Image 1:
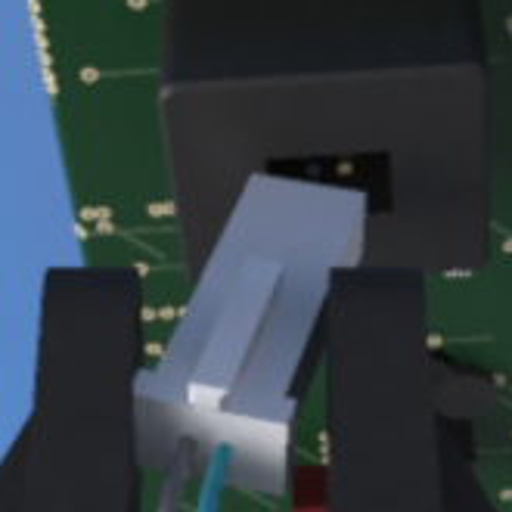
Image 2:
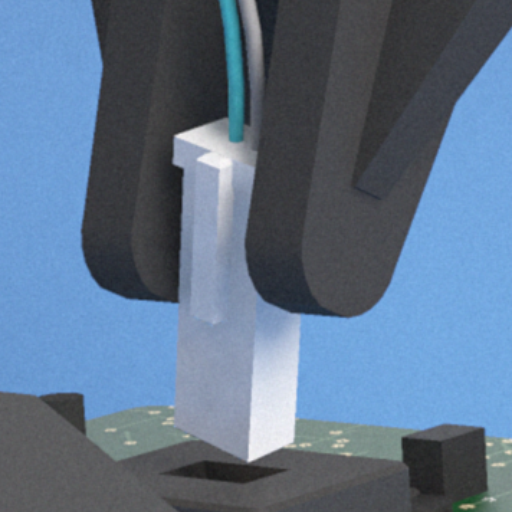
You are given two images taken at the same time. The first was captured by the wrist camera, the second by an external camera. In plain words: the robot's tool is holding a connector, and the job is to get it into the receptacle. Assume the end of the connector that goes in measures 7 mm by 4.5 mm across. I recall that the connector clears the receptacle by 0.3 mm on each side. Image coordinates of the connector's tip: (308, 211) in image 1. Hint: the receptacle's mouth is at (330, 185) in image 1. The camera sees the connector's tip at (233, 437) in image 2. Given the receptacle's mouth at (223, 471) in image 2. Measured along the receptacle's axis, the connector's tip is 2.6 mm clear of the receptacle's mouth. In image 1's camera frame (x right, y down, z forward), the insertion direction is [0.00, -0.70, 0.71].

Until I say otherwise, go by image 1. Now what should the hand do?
Swing the connector's back end 15 deg right and 9 deg to the far side, pivoting on its tip. Roll it 5 deg counterclockwise, as seen from its back end. Shift the connector 1.4 mm right. Then push it straight in.
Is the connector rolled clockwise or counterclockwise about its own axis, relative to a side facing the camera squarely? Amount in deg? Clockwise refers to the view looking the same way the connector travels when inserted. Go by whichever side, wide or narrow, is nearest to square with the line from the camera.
17 deg counterclockwise
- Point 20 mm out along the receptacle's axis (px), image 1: (341, 435)
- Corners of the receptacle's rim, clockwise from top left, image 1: (264, 158), (390, 150), (393, 212), (271, 219)
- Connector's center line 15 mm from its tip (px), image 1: (241, 363)
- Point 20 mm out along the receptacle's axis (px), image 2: (206, 186)
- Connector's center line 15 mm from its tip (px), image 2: (242, 238)
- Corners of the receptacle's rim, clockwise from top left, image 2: (157, 474), (204, 460), (291, 469), (244, 484)
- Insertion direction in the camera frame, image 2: [0.08, 0.99, 0.13]
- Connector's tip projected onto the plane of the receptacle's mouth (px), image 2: (235, 474)
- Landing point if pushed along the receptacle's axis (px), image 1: (307, 182)
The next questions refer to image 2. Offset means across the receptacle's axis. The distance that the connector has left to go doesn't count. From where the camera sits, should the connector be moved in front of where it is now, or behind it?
behind
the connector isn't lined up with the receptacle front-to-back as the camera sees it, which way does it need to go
back, away from the camera
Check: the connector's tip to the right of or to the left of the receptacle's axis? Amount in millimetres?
0.8 mm right
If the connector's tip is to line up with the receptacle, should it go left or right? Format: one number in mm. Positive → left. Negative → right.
0.8
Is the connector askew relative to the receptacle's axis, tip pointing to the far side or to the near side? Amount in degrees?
17 deg to the far side
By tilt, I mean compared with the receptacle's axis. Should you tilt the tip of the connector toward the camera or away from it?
toward
